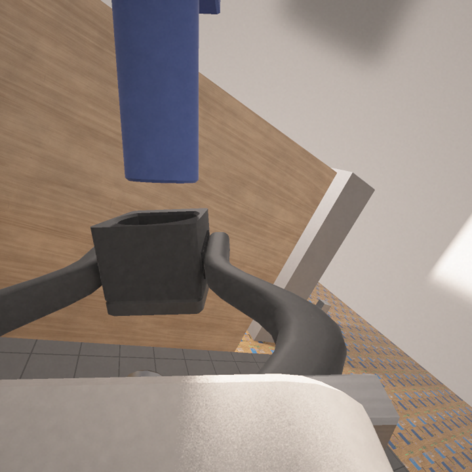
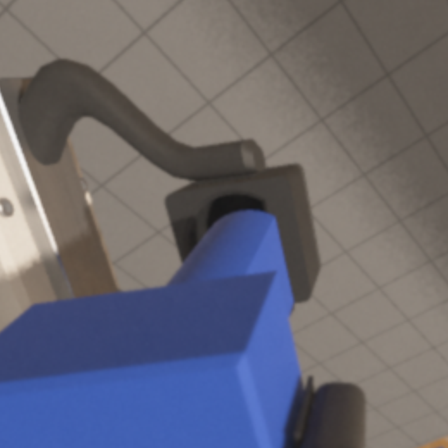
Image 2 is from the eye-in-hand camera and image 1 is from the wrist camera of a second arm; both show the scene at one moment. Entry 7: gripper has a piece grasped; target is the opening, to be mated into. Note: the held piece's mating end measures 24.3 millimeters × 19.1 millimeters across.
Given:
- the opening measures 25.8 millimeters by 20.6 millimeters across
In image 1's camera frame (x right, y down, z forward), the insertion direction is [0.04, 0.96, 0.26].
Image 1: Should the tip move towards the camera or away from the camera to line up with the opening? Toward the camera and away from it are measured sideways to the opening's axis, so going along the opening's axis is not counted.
Towards

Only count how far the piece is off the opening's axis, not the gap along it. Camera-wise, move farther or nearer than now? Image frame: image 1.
Nearer

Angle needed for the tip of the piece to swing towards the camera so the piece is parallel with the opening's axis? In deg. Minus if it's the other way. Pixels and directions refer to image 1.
1

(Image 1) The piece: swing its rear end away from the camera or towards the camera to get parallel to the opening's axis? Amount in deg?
Away, 1°
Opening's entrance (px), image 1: [158, 216]
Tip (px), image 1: [163, 181]
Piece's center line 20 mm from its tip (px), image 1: [161, 118]
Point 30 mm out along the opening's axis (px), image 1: [146, 119]
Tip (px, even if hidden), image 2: [255, 263]
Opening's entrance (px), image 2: [240, 249]
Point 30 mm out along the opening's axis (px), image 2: [209, 285]
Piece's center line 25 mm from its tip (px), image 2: [233, 306]
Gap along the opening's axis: 11.3 mm
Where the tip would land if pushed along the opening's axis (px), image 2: [263, 251]
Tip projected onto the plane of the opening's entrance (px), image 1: [167, 213]
